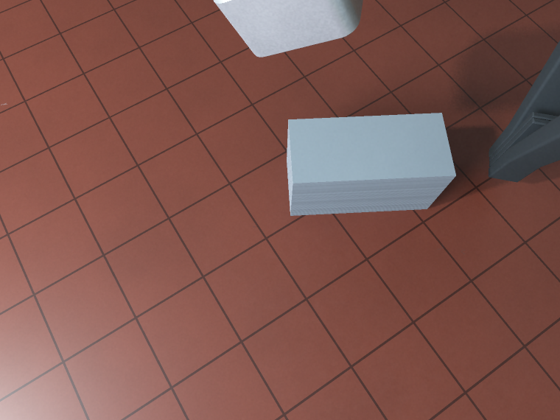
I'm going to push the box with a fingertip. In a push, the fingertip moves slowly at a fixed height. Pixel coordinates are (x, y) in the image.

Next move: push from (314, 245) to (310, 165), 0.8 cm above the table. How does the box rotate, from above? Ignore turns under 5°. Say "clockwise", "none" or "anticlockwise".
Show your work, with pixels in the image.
In the image, it goes mostly up.
The center of mass is at (362, 167). Projected to the push's height, it's at (358, 176).
The push's line passes left of the center of mass.
Pushing up, left of the center of mass, turns it clockwise.
Answer: clockwise
